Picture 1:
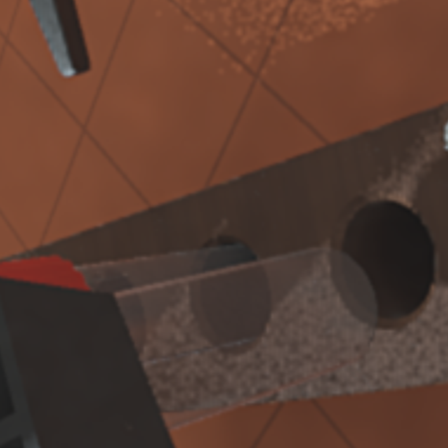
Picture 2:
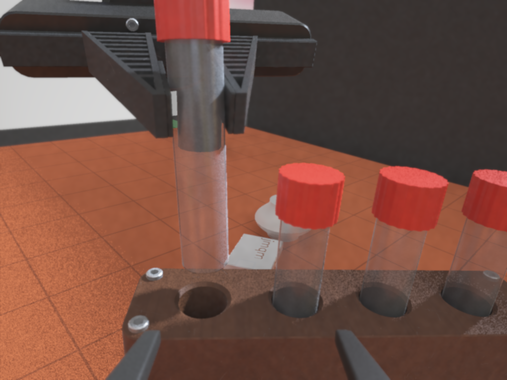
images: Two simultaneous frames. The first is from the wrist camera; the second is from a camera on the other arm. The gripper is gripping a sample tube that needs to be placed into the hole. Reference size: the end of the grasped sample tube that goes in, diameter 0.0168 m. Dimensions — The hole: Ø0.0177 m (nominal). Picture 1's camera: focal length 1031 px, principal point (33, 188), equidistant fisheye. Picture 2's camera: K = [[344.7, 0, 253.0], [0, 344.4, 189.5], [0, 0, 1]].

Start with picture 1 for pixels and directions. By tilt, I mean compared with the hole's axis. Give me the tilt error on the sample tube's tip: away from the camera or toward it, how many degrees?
Away from the camera, 3°

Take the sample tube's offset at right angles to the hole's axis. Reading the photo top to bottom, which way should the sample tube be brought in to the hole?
Toward the top

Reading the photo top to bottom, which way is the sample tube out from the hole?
Toward the bottom

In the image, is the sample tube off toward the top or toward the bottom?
Bottom

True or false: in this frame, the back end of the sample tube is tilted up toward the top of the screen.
False
